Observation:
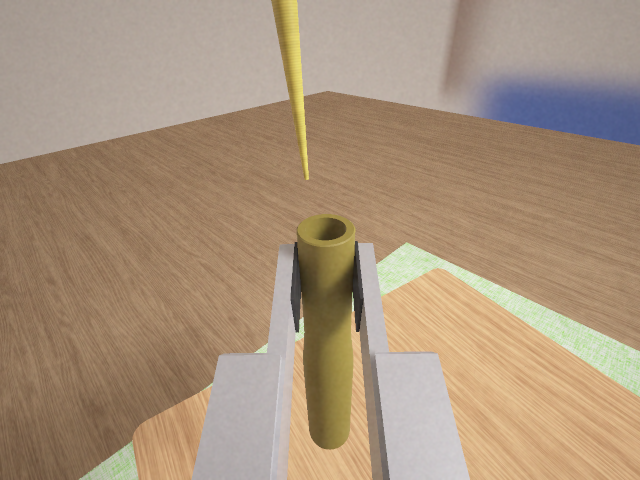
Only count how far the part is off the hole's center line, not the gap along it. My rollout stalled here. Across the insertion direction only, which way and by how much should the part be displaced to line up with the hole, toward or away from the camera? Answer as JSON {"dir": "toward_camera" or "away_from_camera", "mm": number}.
{"dir": "away_from_camera", "mm": 1.9}
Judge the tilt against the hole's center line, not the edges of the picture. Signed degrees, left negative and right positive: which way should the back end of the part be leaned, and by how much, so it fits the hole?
+4°
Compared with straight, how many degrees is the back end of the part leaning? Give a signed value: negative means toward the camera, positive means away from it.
+6°
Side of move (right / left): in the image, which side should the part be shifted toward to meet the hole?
Right
